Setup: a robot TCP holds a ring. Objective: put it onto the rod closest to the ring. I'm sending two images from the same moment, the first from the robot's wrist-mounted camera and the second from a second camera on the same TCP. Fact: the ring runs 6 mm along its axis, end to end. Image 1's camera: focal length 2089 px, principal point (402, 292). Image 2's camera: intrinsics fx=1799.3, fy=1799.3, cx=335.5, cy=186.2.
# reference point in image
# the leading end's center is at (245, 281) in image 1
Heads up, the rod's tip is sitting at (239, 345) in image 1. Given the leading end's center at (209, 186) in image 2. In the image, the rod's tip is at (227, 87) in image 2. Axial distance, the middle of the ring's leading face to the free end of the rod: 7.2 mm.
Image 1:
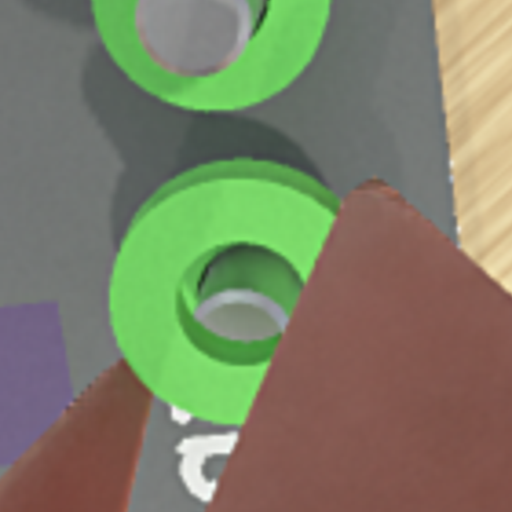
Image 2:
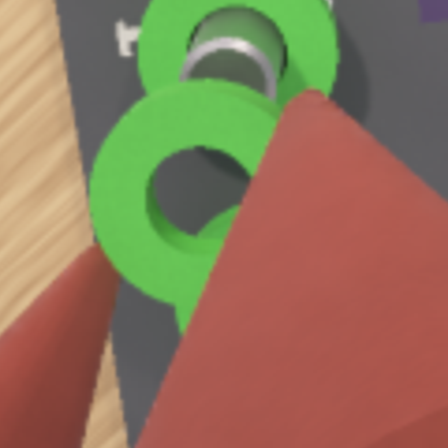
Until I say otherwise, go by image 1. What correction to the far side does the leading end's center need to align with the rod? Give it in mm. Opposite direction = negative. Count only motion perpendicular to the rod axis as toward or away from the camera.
8.6
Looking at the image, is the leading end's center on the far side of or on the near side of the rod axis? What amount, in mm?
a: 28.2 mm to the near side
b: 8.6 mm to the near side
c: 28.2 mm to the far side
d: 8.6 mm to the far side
b
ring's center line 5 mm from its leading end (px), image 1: (242, 301)
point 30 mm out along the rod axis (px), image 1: (203, 470)
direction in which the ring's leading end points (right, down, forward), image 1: [-0.01, -0.35, 0.94]
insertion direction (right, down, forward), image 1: [0.02, -0.31, 0.95]
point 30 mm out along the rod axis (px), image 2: (200, 172)
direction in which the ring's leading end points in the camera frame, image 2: [0.06, -0.26, 0.96]
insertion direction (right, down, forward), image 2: [0.02, -0.31, 0.95]
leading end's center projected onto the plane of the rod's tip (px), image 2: (214, 165)
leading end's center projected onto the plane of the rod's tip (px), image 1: (253, 257)
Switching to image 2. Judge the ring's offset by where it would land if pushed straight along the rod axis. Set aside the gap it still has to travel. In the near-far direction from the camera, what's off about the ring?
It's too far from the camera.
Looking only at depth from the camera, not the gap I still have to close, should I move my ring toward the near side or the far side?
Toward the near side.
